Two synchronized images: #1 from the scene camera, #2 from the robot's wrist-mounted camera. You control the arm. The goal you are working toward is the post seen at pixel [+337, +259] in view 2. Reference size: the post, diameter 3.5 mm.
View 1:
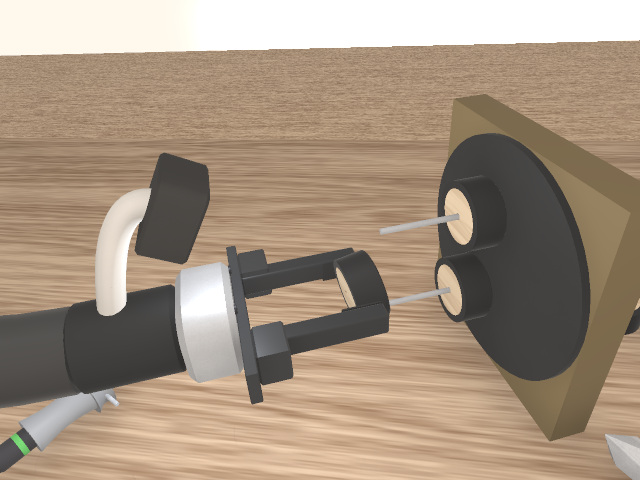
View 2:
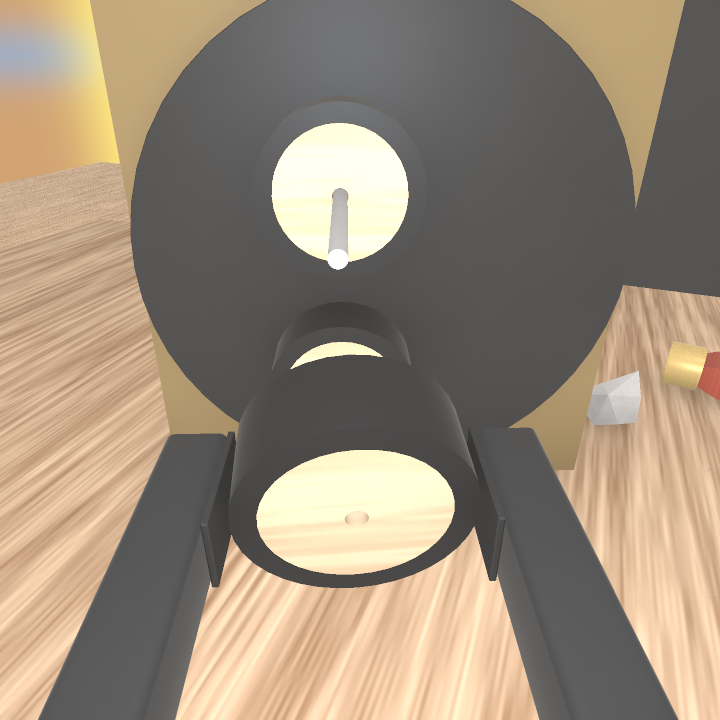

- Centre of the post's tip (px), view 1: (380, 231)
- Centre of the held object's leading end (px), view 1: (375, 282)
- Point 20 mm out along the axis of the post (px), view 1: (345, 238)
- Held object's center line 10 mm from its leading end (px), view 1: (359, 288)
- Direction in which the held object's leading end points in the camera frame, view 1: [0.93, -0.35, 0.14]
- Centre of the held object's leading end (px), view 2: (348, 439)
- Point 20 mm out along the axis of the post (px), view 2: (336, 307)
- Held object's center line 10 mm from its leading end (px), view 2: (353, 480)
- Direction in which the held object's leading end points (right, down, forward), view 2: [-0.09, -0.61, 0.79]
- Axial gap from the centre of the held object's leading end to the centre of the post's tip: 4 mm
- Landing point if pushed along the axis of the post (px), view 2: (348, 428)
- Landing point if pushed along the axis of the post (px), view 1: (381, 281)
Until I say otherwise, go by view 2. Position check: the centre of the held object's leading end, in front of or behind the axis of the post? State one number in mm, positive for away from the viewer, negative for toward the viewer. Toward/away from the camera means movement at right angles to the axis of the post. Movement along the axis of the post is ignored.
34
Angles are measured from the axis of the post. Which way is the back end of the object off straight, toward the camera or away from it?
Away from the camera, by 9°.
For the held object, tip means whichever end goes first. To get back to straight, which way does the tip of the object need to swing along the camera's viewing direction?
Away from the camera
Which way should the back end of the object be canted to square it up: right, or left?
It should be canted left.
